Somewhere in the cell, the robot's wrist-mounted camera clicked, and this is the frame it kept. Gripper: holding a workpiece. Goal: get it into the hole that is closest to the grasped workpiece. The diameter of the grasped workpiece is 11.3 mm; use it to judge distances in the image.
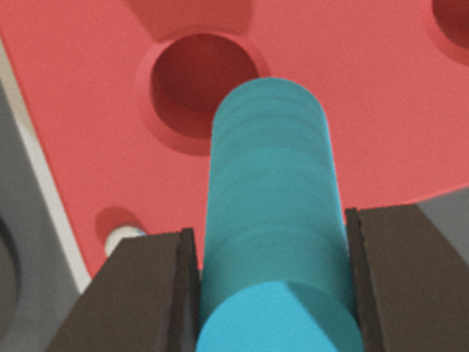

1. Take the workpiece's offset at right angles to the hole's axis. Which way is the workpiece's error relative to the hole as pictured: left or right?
Right
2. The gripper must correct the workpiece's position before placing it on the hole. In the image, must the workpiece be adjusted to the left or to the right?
To the left
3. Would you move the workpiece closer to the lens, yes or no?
Yes
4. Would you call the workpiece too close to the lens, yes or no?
No
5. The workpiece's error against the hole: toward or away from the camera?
Away
